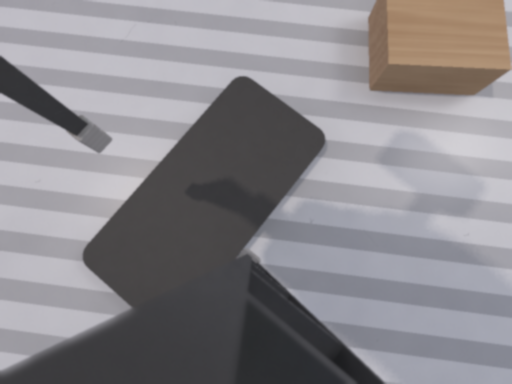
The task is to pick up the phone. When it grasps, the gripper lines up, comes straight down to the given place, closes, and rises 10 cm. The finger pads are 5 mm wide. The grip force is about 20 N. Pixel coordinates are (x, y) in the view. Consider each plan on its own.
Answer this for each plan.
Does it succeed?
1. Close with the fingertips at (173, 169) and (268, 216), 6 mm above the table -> No.
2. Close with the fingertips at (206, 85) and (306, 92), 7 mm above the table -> No.
